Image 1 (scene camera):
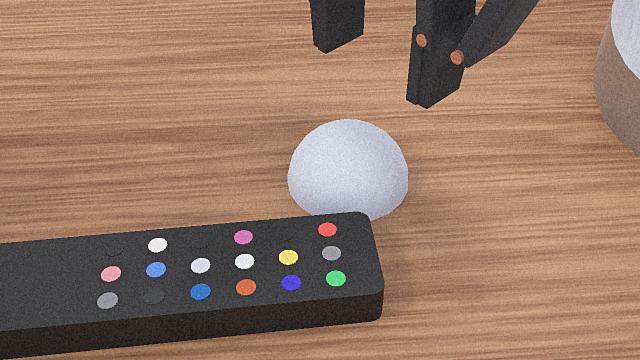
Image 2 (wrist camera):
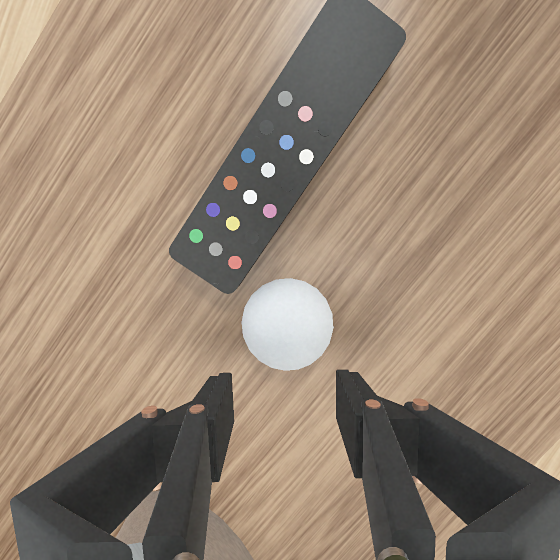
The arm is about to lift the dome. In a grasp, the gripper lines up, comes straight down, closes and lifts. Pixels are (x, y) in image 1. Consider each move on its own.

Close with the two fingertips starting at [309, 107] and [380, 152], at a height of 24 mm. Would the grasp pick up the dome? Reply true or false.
false

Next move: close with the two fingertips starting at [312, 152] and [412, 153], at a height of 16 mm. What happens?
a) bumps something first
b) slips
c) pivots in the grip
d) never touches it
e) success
a
